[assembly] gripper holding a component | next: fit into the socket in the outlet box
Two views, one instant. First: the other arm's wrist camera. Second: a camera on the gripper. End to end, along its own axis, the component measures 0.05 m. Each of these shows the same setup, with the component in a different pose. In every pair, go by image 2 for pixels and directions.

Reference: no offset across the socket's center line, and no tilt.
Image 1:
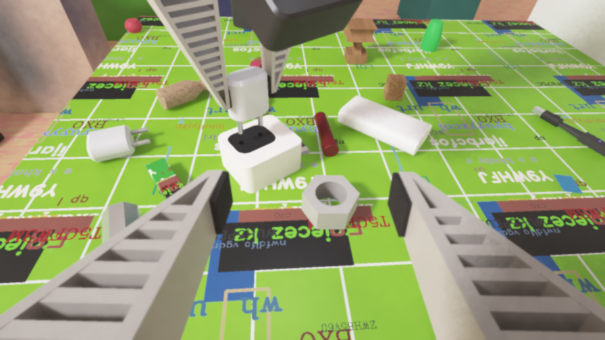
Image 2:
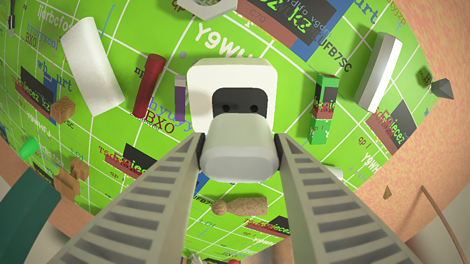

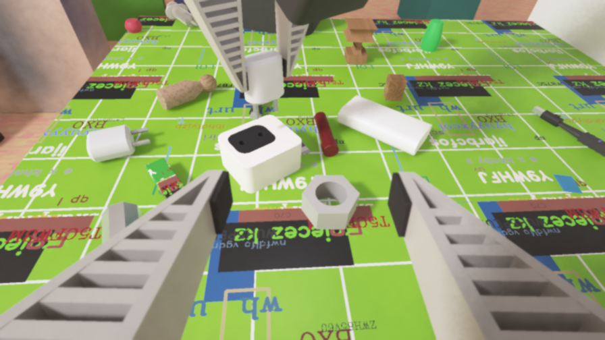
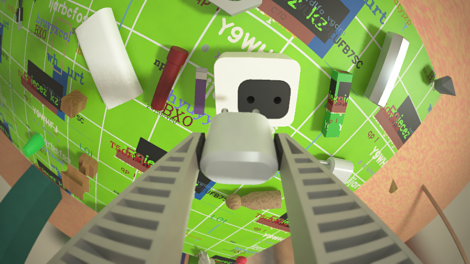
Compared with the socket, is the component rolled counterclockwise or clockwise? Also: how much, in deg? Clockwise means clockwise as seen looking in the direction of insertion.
1° clockwise
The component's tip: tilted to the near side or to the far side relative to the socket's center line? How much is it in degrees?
5° to the near side
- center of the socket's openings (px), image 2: [264, 100]

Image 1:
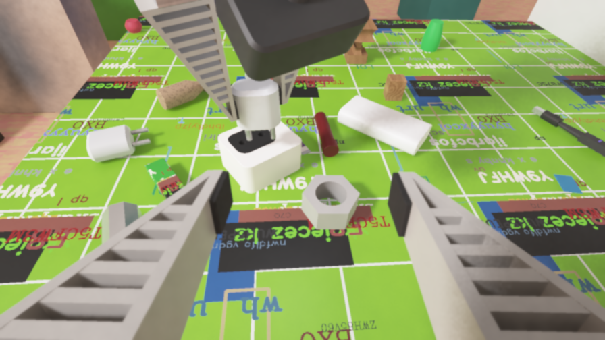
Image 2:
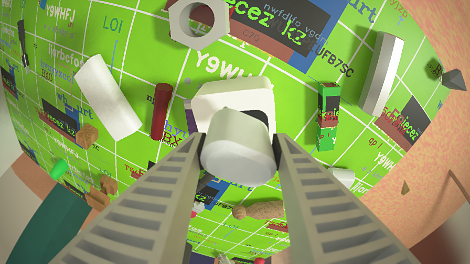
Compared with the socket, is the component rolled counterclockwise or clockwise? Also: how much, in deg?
34° clockwise
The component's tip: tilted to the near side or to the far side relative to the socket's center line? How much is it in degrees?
2° to the far side
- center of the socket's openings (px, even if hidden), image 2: [243, 129]
